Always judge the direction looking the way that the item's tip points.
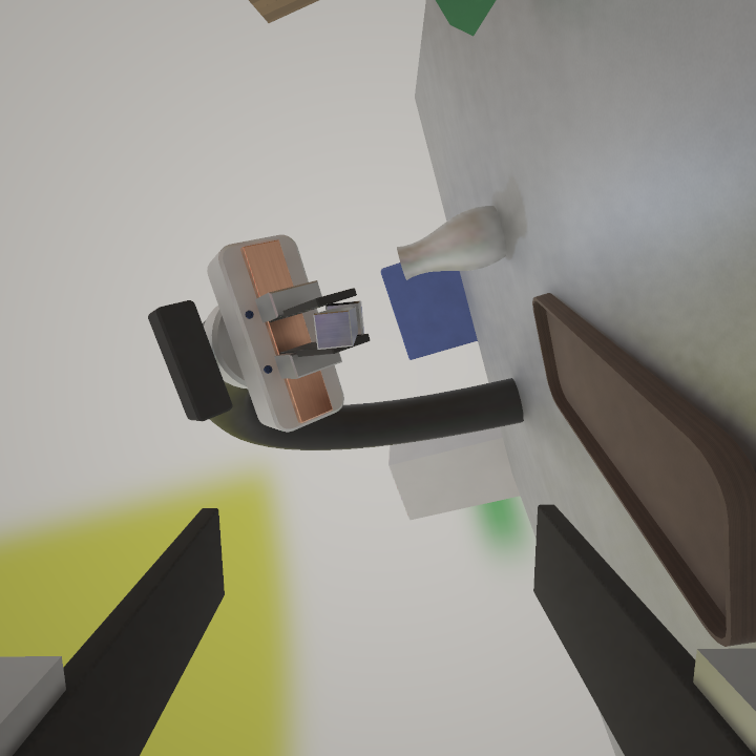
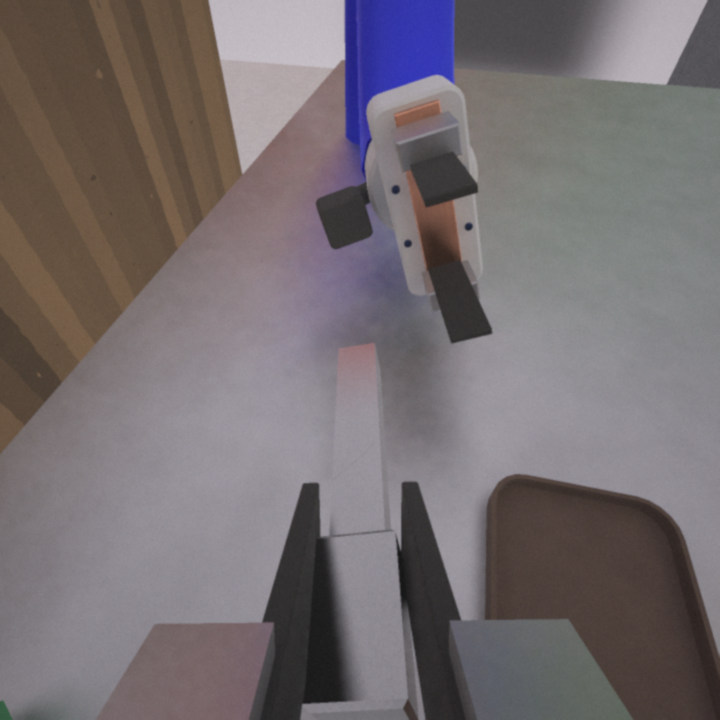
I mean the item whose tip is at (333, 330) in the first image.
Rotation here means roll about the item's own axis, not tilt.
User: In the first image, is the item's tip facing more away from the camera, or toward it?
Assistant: toward
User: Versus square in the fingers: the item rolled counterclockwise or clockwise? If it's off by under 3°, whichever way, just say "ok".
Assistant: counterclockwise
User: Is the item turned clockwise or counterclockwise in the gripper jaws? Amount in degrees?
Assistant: 11° counterclockwise
